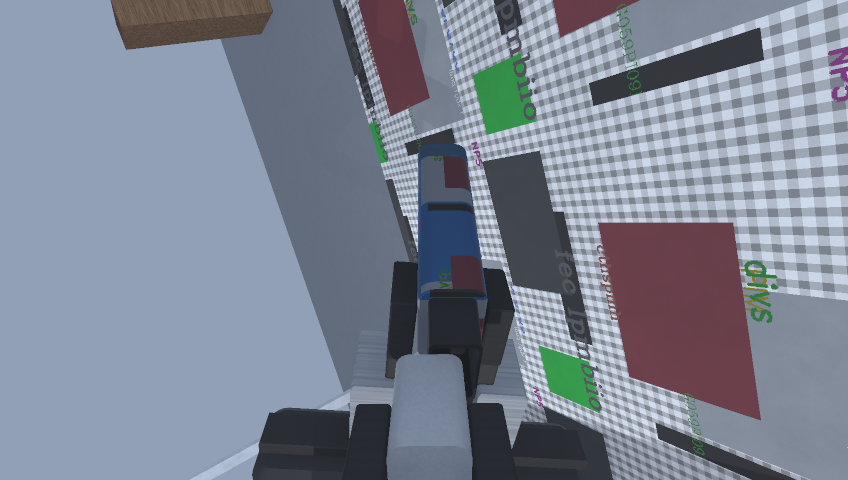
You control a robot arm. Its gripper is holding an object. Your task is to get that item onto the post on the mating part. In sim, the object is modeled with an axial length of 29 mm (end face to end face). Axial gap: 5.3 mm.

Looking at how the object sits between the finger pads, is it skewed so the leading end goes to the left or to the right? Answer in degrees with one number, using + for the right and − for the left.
0

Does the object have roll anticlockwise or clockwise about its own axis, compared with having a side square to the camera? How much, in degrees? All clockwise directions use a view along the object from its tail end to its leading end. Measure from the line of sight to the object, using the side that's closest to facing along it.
0°

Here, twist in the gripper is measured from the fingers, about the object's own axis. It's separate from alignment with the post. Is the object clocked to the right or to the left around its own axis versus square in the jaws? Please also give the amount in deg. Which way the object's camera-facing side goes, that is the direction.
0°

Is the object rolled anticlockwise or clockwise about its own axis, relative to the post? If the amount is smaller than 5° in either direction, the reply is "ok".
ok

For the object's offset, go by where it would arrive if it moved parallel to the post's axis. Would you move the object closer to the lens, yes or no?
Yes

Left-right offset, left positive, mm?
6.8 mm

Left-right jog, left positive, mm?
-6.8 mm

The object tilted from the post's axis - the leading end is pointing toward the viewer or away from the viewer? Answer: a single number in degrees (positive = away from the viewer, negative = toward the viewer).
18

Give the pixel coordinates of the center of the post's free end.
[453, 374]

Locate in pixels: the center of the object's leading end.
[429, 400]

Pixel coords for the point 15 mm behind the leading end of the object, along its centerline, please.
[429, 445]

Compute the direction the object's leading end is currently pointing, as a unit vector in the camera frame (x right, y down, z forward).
[0.01, -0.40, 0.92]

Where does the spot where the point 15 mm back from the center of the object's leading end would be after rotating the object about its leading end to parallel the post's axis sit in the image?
[430, 456]

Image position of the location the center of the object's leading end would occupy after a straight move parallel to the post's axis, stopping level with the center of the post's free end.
[429, 382]
